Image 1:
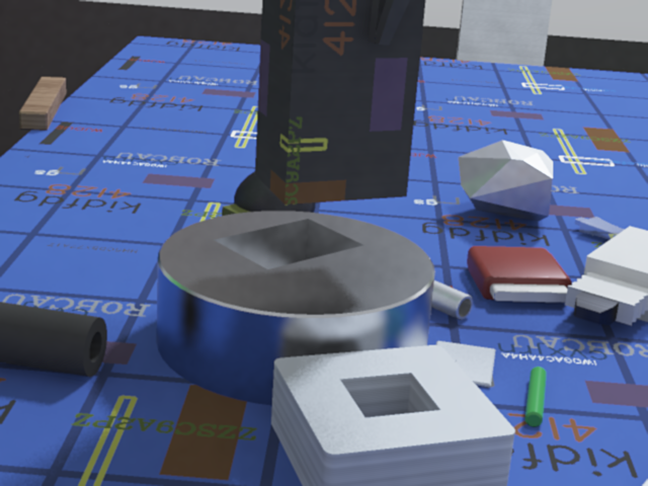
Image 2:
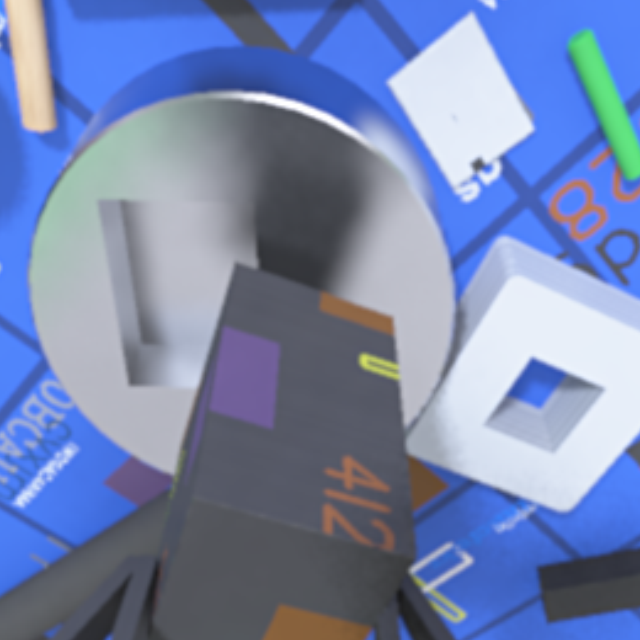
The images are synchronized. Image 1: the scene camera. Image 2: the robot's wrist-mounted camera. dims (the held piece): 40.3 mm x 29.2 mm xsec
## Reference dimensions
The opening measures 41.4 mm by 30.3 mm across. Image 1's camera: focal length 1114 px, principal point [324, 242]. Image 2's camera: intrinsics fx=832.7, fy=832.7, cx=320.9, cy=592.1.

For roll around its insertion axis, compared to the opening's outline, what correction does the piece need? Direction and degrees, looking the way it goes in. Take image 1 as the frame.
Counterclockwise 19°

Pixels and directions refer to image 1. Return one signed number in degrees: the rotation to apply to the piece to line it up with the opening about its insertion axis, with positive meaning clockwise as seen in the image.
-19

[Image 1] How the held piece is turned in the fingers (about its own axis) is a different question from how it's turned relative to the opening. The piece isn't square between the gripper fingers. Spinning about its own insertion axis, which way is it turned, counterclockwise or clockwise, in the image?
clockwise

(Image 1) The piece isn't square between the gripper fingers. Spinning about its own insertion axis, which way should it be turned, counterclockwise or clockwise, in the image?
counterclockwise

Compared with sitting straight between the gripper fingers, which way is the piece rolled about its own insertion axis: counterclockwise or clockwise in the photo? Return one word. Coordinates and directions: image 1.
clockwise

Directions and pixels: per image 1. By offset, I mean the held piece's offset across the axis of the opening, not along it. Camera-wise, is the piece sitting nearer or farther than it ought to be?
nearer

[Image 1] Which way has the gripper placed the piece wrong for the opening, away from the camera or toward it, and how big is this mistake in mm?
Toward the camera, 17 mm.

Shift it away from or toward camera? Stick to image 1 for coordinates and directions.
Away

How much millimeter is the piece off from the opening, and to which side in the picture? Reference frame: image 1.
12 mm to the right

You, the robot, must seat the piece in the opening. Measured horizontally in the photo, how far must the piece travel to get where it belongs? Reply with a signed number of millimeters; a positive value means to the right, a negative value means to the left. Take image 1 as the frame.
-12 mm

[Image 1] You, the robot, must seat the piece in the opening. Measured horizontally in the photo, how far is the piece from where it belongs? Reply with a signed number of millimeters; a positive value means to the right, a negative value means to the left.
+12 mm
